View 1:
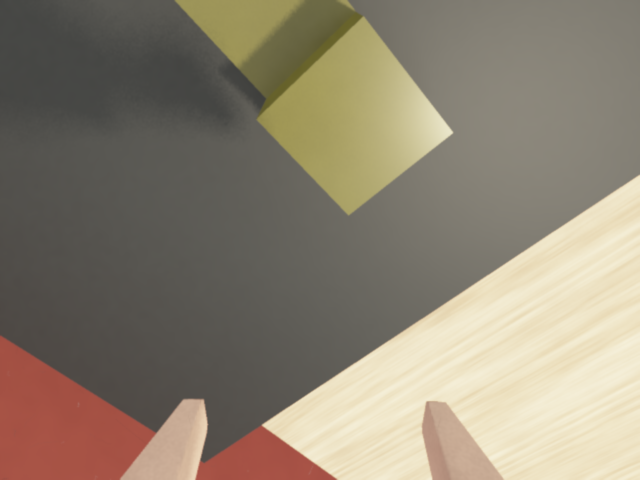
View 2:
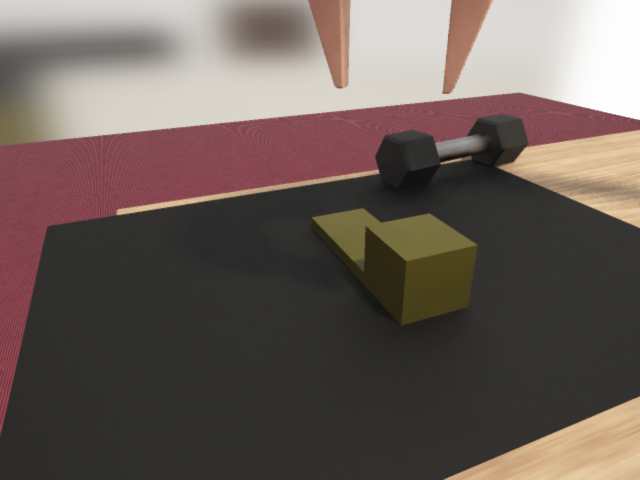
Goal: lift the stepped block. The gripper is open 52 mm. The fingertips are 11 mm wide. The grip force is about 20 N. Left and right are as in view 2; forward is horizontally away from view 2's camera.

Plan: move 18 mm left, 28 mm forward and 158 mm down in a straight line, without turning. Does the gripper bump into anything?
Yes
